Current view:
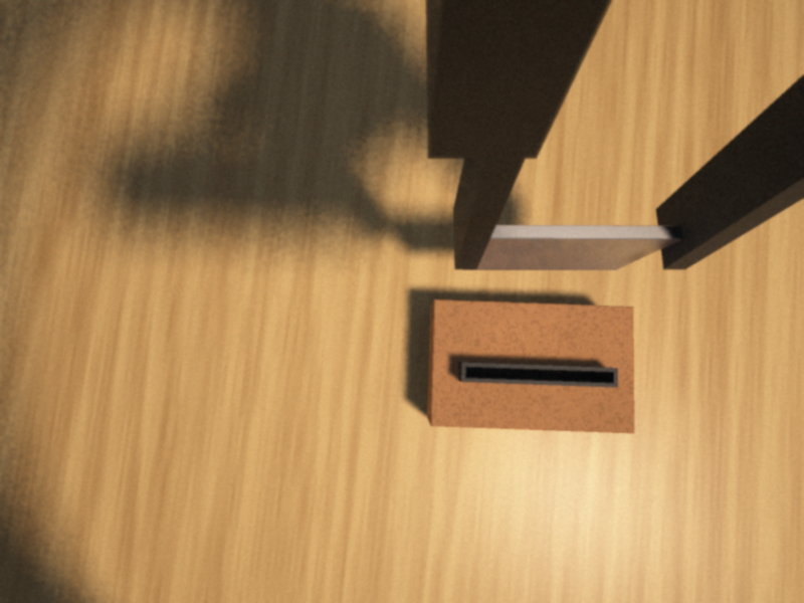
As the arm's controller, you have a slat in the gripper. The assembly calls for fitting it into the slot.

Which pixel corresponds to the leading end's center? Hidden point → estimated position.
(538, 265)

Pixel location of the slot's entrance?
(539, 374)

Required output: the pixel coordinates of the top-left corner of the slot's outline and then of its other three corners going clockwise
(465, 366), (614, 371), (614, 383), (465, 378)

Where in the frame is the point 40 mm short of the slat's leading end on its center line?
(578, 235)

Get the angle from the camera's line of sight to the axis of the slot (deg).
14°

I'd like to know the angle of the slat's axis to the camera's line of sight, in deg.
19°

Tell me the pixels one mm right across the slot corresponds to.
2.8

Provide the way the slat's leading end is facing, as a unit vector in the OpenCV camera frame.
[-0.01, 0.13, 0.99]

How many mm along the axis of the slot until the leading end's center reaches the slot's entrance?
Can't tell exactly when looking along the axis: probably 0 to 18 mm. A look from the side would help.

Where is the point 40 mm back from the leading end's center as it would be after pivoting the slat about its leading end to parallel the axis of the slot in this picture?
(576, 240)

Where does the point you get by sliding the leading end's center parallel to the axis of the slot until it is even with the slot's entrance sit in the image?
(531, 270)

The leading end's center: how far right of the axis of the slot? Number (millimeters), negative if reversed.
-2.1

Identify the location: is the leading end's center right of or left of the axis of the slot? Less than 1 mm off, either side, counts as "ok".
Left

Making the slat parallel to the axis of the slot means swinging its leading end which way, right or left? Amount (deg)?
Right, 1°

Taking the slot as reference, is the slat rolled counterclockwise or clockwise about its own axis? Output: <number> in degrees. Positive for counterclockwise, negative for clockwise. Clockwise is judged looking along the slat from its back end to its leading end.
2

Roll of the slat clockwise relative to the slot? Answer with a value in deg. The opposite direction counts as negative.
-2

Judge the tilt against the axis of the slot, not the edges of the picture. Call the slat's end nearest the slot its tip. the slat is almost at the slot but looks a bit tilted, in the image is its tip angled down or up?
its tip is angled down.

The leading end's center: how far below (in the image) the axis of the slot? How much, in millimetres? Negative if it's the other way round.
-37.8

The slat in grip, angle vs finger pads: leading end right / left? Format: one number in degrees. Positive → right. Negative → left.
-1
